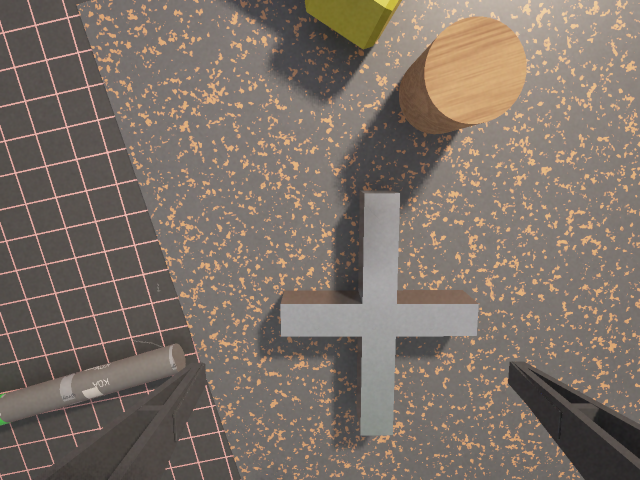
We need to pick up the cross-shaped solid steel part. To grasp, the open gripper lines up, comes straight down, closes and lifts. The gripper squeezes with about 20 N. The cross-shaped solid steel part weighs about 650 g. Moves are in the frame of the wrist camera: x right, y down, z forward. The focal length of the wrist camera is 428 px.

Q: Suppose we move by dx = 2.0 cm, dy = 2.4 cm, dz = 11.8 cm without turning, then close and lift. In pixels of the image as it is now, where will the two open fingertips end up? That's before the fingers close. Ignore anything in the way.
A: (301, 349) and (448, 349)

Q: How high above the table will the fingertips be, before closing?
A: 1.1 cm

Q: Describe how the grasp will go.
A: It's held firmly, and lifts cleanly.

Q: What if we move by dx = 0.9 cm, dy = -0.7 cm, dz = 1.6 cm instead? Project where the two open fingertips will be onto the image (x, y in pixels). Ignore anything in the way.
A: (249, 332) and (513, 331)

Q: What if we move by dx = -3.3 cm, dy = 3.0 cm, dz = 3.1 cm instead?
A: (131, 433) and (367, 432)

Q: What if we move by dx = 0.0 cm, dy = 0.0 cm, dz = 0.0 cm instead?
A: (205, 373) and (508, 372)

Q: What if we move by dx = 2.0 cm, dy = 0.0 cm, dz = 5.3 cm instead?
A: (294, 330) and (499, 329)
